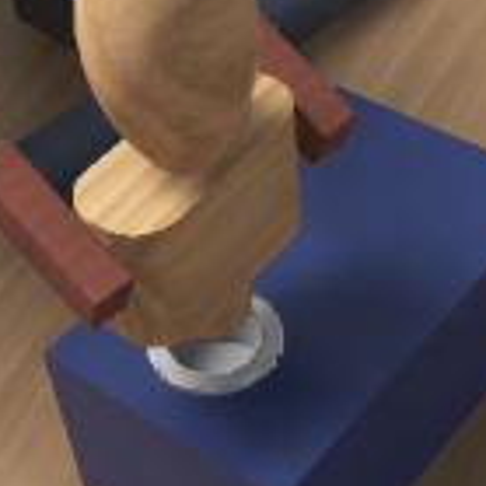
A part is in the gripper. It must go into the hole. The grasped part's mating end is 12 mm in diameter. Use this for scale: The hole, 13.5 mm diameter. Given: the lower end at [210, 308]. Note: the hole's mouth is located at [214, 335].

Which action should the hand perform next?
It's lined up and straight, so guide it straight in.
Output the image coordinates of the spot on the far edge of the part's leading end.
[206, 278]
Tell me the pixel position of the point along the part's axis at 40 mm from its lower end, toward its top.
[174, 72]
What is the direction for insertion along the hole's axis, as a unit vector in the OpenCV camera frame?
[0.06, 0.62, 0.78]
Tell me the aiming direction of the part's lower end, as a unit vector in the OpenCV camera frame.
[0.07, 0.61, 0.79]
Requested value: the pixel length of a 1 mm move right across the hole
7.0
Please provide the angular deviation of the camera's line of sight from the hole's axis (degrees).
41°
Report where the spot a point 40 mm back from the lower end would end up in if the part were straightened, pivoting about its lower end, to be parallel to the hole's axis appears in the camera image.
[177, 70]
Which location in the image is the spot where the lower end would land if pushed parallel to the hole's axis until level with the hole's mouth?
[214, 336]
